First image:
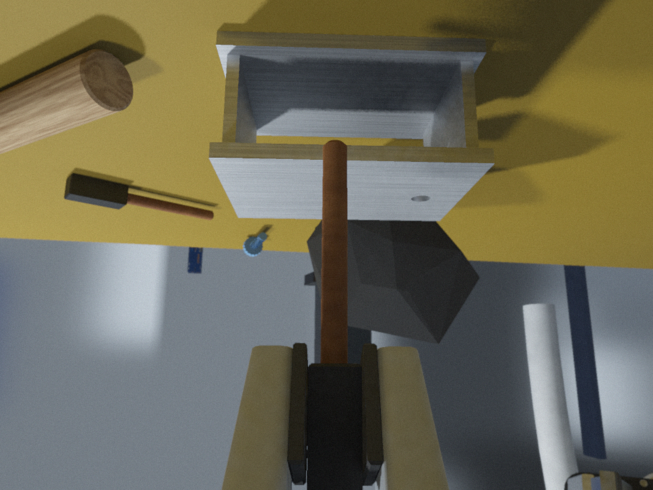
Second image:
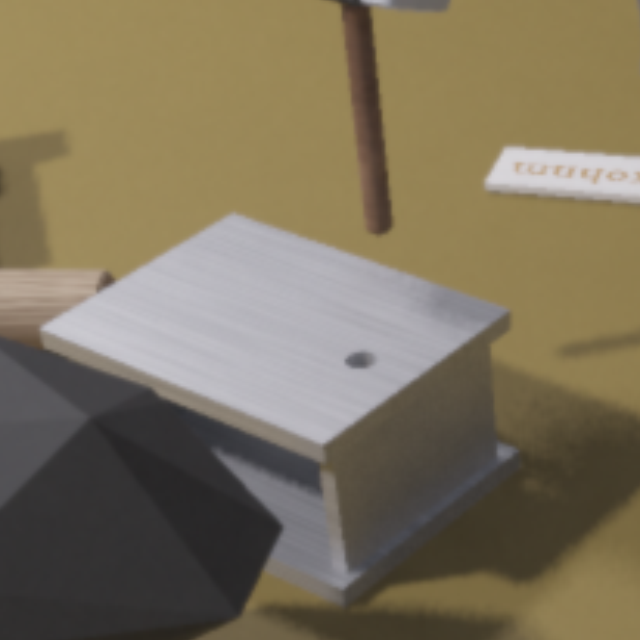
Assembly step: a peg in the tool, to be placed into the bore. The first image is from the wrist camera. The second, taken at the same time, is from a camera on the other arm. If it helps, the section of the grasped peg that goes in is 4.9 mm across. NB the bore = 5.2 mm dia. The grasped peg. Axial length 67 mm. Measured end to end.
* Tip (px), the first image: x=335, y=143
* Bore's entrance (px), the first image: x=420, y=198
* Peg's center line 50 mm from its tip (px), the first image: x=333, y=401
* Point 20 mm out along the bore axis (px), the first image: x=423, y=271
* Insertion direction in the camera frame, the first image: [0.01, -0.97, 0.23]
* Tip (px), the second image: x=379, y=230
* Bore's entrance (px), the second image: x=361, y=360
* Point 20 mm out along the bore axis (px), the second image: x=348, y=249
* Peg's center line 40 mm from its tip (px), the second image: x=356, y=13
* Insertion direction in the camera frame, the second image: [0.05, 0.78, 0.62]
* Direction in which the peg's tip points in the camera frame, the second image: [0.05, 0.78, 0.62]
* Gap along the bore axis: 0 mm
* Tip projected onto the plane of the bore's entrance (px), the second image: x=379, y=231
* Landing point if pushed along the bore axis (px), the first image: x=335, y=142
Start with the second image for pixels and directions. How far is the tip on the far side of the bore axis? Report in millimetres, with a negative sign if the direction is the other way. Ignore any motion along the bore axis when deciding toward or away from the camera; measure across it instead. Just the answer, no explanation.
42
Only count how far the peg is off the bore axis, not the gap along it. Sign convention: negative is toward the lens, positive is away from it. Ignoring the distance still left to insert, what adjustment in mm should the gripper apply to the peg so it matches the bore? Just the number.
-42
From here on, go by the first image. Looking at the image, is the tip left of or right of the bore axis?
Left
